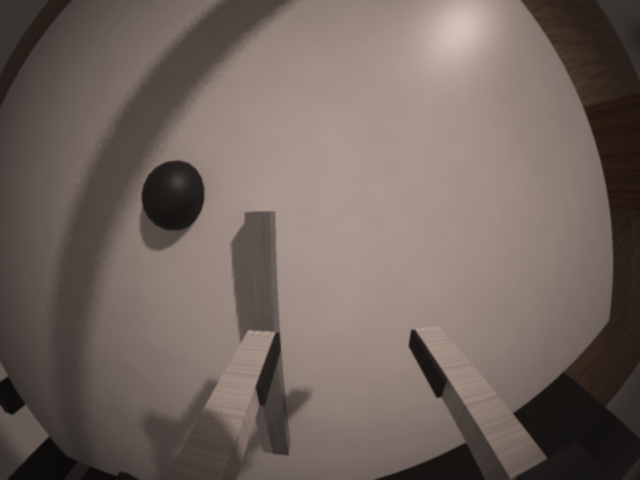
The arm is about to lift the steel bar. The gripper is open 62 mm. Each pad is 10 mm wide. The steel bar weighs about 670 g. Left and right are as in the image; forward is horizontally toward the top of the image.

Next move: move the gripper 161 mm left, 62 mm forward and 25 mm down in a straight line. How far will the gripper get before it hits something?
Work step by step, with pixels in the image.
Path of the gripper's tip: (346, 341) to (107, 213)
Height above the table: 77 mm to 51 mm
Nothing is in the way.
Answer: All the way
